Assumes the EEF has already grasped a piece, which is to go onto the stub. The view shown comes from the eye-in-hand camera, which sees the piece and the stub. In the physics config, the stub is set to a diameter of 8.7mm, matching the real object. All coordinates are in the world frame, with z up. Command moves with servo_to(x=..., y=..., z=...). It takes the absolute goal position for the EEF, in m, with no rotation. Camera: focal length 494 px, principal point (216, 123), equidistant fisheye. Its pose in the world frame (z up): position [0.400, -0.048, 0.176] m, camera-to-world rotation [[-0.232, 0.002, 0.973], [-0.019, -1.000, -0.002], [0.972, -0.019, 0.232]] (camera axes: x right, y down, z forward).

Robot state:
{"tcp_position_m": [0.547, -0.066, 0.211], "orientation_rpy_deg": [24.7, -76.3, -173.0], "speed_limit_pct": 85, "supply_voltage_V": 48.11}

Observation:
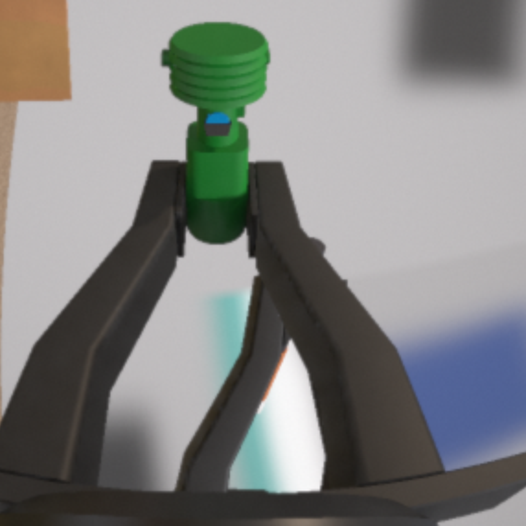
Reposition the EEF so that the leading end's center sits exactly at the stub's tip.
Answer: servo_to(x=0.547, y=-0.076, z=0.244)
